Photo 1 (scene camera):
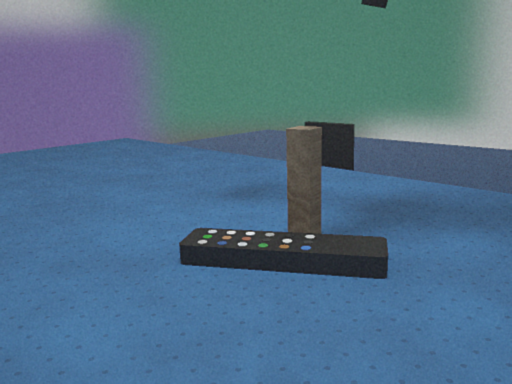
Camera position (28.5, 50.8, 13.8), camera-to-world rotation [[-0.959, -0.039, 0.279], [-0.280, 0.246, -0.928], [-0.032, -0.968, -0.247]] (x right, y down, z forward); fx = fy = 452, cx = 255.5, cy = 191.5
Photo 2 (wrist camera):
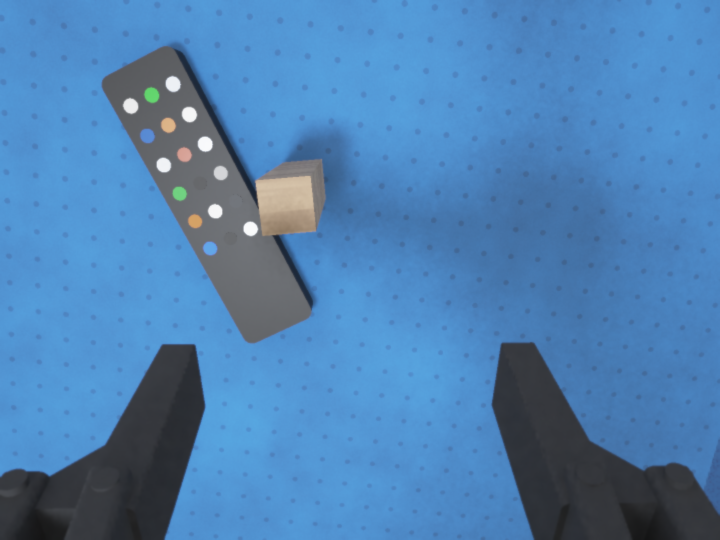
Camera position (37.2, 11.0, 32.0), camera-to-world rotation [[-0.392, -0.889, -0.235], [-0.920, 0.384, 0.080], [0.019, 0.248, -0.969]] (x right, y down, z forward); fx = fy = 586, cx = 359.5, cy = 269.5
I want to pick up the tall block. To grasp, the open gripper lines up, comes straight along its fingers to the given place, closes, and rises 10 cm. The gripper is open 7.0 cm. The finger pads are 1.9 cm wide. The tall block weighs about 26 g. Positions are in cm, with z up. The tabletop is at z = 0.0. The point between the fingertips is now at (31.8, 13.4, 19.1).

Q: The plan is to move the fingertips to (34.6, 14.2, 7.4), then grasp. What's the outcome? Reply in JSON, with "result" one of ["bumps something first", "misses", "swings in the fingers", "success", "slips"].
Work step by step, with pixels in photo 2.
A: Open fingertips: (220, 208) and (386, 208)
Their height above the table: 7.4 cm
Way in: clear.
The fingers overlap it by 2.4 cm from their tips.
Width at the pads: 2.2 cm
Once gripped, the pads press on it head-on.
Weight: about 26 g
Center of mass: (296, 191)
The pads can hold that.
Answer: {"result": "success"}
